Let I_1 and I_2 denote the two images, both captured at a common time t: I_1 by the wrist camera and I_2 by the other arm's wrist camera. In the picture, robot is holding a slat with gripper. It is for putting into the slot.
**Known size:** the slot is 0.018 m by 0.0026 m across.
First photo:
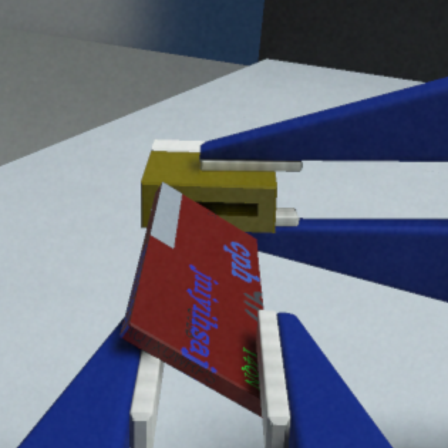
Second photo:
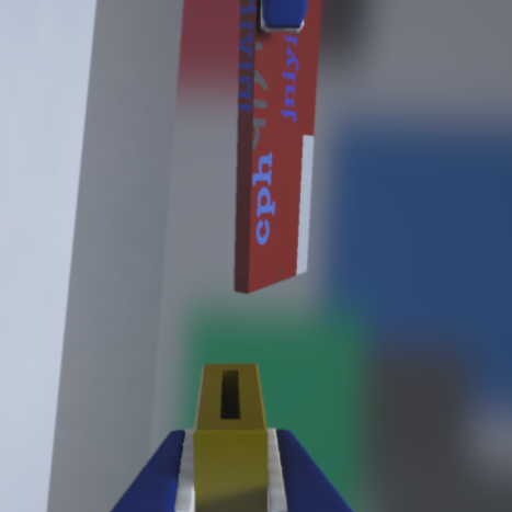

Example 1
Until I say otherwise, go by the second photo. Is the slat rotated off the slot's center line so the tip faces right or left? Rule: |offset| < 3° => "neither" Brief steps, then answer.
Tip at (273, 281)
30 mm back along its center line: (282, 45)
If it were straight, that would be at (276, 46)
The difference has a component of 6.5 px right
At about 8.02 px/mm, that's 6.5 / 8.02 = 0.8 mm
Its tail end leans asin(0.8 / 30) = 2° that way, so its tip points left
So: neither
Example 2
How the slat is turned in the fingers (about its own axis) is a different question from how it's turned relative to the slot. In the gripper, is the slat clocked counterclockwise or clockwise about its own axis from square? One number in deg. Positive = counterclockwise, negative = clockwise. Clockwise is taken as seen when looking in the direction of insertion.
-32
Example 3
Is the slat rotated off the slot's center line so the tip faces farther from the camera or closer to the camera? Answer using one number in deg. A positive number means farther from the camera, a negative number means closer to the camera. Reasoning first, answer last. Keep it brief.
Tip at (273, 281)
30 mm back along its center line: (282, 45)
If it were straight, that would be at (276, 46)
The difference has a component of 0.8 px closer to the camera
At about 1.79 px/mm, that's 0.8 / 1.79 = 0.4 mm
Its tail end leans asin(0.4 / 30) = 1° that way, so its tip points farther from the camera
So: 1
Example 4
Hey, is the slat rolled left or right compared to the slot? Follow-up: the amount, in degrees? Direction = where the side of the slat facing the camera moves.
32° left
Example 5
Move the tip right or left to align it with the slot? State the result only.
left
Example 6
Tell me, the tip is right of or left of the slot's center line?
right
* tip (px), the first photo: (206, 215)
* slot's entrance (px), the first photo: (208, 208)
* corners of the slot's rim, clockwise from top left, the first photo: (158, 200), (258, 203), (257, 216), (158, 213)
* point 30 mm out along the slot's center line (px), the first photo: (200, 295)
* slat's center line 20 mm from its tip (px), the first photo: (203, 276)
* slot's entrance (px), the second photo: (230, 391)
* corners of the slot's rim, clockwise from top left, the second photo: (221, 369), (238, 369), (240, 419), (220, 419)
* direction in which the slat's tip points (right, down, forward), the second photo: [-0.02, 0.97, 0.24]
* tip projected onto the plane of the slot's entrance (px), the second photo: (272, 392)
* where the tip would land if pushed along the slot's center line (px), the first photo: (210, 177)
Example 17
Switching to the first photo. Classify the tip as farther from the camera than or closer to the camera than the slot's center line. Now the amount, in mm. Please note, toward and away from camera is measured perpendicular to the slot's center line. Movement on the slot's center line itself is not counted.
6.0 mm closer
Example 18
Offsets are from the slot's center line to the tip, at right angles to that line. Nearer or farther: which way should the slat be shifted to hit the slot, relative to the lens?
Farther
